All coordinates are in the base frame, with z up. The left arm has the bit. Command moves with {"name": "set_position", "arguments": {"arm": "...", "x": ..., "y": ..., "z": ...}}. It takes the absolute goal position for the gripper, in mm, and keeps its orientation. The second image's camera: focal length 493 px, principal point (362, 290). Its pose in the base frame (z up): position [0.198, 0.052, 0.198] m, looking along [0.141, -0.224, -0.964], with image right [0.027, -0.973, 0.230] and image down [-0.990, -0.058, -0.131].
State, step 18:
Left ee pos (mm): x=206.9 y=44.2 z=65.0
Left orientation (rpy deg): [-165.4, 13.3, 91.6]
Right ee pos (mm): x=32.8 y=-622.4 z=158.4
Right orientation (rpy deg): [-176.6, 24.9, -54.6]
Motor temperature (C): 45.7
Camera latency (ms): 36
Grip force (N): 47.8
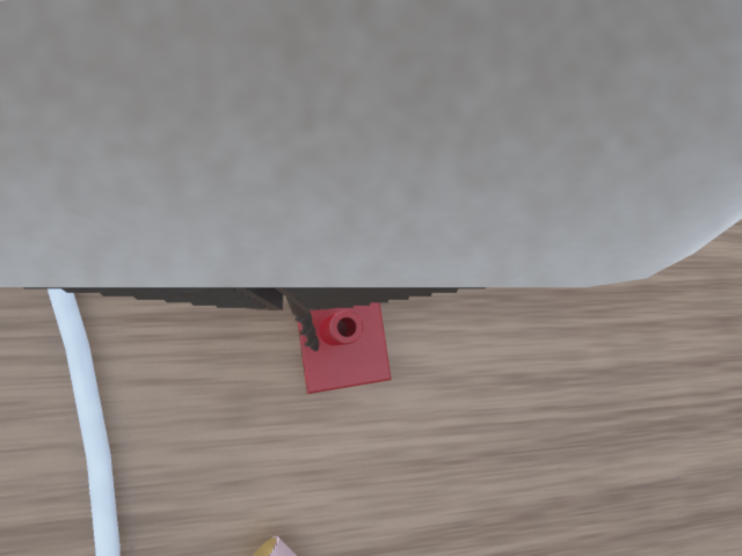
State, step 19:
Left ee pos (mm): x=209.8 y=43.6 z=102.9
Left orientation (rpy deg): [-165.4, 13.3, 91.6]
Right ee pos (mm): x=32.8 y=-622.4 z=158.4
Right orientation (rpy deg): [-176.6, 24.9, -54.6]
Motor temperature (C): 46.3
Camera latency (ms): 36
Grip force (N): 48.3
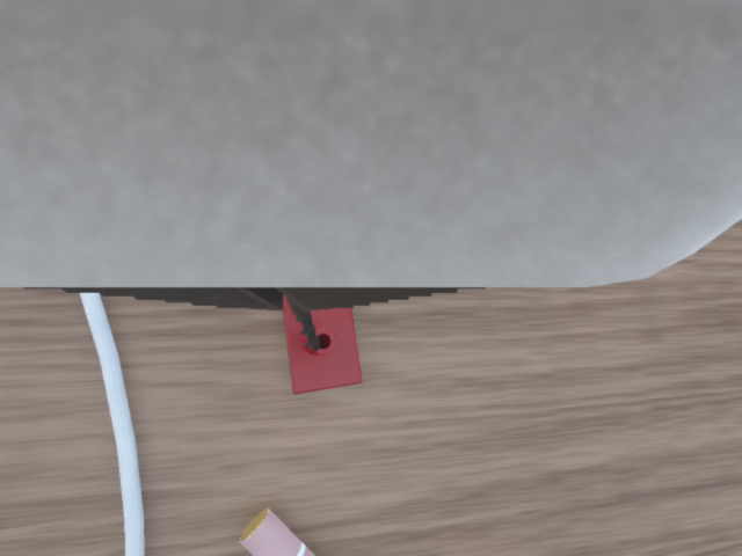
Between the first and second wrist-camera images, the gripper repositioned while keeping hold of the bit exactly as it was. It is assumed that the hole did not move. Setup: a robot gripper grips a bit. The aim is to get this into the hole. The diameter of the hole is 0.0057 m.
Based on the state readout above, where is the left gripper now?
x=209.8 y=43.6 z=102.9
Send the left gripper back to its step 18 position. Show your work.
Now at x=209.8 y=43.6 z=102.9
Move by x=-2.9 y=0.6 z=-37.9
x: 209.8 - 2.9 = 206.9
y: 43.6 + 0.6 = 44.2
z: 102.9 - 37.9 = 65.0
So: {"name": "set_position", "arguments": {"arm": "left", "x": 206.9, "y": 44.2, "z": 65.0}}
